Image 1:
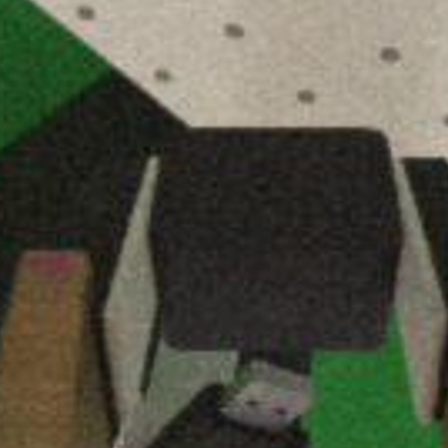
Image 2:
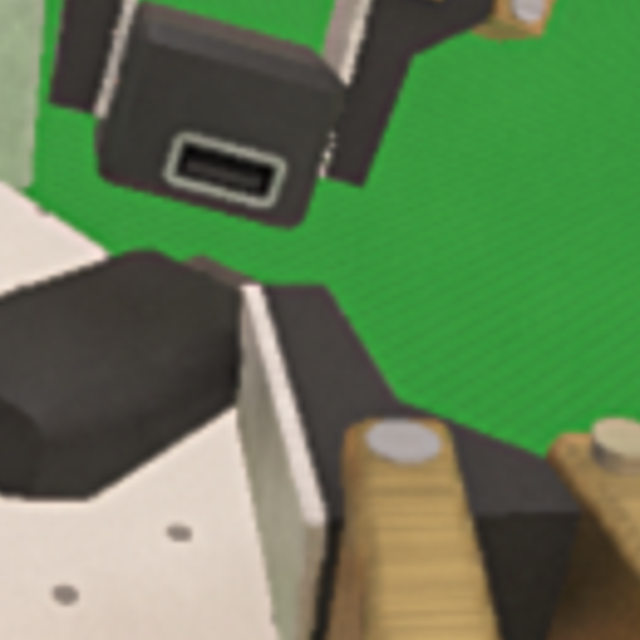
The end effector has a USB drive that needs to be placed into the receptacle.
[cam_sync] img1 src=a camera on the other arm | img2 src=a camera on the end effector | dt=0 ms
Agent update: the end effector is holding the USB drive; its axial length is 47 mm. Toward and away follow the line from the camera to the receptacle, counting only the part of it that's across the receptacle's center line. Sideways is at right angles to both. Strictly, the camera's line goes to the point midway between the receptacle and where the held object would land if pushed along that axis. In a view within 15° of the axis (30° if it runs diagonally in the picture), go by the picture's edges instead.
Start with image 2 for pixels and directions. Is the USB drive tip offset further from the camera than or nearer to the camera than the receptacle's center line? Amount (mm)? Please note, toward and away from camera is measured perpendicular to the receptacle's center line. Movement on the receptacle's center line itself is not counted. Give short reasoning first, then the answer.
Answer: Image 2: tip at [244, 296], receptacle at [225, 170]
Image 1: tip at [285, 379], receptacle at [288, 270]
Let g be the gap along the axis, d the offset away from image 2's camera, and s the offset to the right in image 2
s ≈ -2.6 mm
In image 2 it looks 12.6 mm out along the axis: 0.3 g + 0.95 d + 0.03 s = 12.6
In image 1 it looks 18.0 mm out along the axis: 0.68 g - 0.6 d + 0.41 s = 18.0
Solving: g = 31.1 mm, d = 3.5 mm
So: further, 3.5 mm
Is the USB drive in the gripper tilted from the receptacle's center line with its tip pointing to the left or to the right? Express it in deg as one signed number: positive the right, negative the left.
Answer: 25
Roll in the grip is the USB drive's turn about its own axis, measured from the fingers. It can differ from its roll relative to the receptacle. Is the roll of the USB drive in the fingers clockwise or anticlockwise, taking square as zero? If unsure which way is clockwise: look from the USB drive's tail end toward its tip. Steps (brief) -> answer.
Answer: Across its tip, its midline runs from [194, 272] to [296, 322]
Square in the fingers, that would run from [191, 290] to [300, 303]
So it's rolled about 19° clockwise
So: clockwise
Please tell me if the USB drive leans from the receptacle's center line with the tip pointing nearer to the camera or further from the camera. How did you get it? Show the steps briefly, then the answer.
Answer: Tip at [244, 296]
30 mm back along its center line: [94, 367]
If it were straight, that would be at [289, 440]
The difference has a component of 105.2 px nearer to the camera
At about 11.25 px/mm, that's 105.2 / 11.25 = 9.4 mm
Its tail end leans asin(9.4 / 30) = 18° that way, so its tip points further from the camera
So: further
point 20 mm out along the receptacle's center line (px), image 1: [286, 360]
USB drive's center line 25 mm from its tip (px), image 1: [212, 446]
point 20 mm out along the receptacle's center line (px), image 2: [245, 222]
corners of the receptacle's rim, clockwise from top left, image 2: [183, 139], [278, 165], [267, 201], [172, 175]
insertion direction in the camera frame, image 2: [-0.02, -0.44, 0.90]
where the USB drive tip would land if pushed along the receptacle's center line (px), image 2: [214, 202]
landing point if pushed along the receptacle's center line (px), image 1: [287, 247]
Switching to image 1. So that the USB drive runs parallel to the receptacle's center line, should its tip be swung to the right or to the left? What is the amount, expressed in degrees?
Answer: left, 32°
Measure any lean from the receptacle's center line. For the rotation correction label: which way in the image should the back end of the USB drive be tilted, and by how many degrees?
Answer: Right, 32°
